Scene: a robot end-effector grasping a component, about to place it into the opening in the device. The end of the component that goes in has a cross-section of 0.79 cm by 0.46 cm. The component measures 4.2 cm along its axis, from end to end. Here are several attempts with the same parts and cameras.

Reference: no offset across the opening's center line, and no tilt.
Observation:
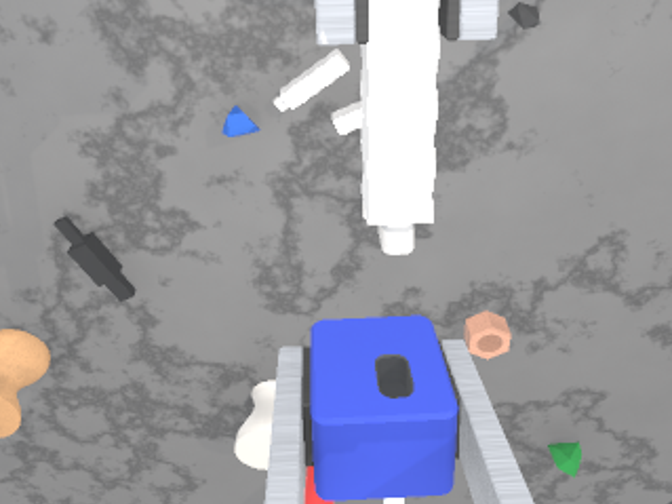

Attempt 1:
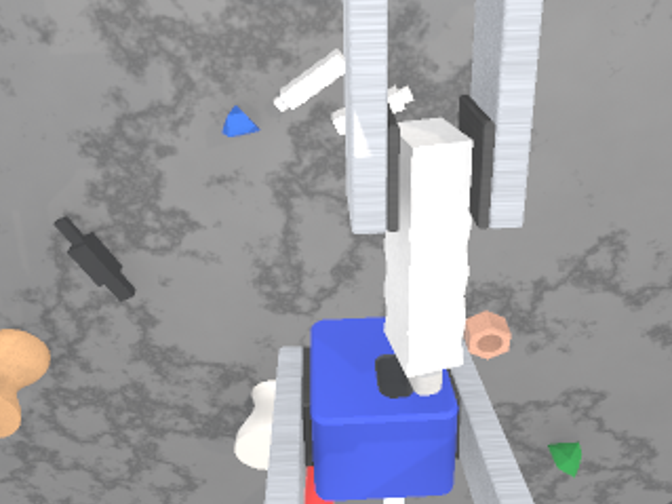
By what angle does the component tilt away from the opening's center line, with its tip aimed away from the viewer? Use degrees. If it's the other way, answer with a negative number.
0
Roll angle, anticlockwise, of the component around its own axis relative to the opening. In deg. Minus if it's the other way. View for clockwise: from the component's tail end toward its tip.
12
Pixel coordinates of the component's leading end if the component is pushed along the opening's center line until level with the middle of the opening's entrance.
(421, 376)

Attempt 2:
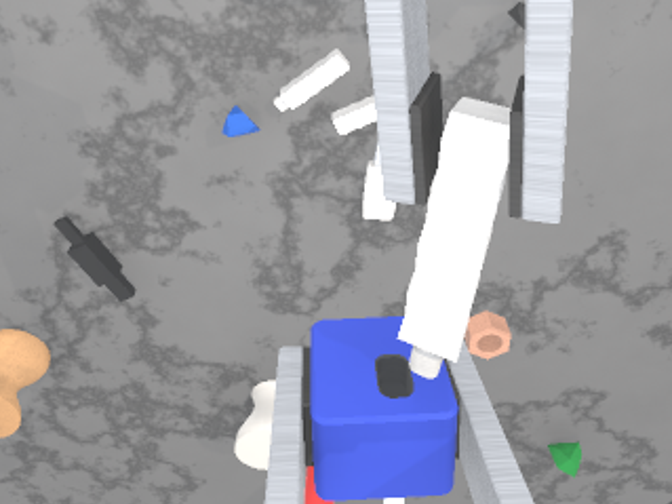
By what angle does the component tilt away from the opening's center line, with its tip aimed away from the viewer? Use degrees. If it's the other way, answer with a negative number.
-3
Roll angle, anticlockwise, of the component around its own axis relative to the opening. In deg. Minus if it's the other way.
-25
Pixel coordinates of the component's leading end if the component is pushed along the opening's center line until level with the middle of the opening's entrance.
(426, 376)

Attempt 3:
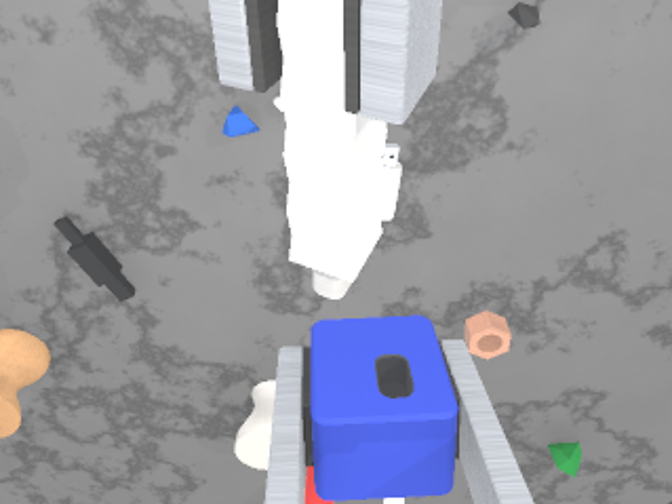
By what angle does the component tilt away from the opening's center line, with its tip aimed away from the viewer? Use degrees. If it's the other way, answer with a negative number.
9
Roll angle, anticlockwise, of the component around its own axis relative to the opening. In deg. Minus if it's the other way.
-28
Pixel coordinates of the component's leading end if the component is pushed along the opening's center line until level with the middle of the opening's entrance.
(340, 406)

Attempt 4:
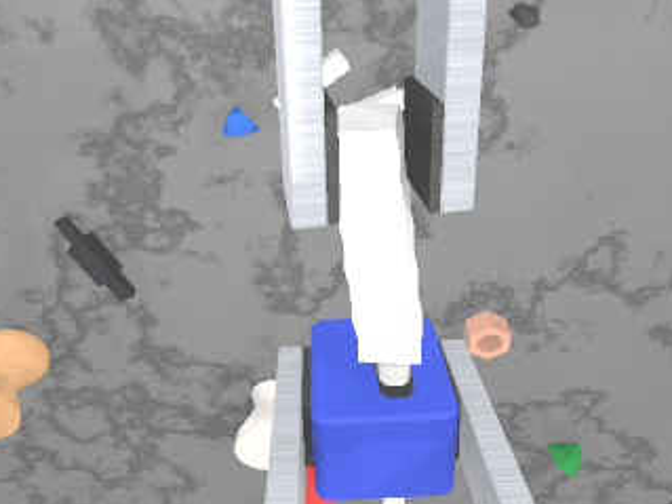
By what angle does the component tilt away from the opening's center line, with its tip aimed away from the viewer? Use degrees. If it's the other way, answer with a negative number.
3
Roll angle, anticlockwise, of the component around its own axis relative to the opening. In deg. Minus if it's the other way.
-12
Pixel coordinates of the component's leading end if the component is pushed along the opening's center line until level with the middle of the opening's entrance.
(395, 385)
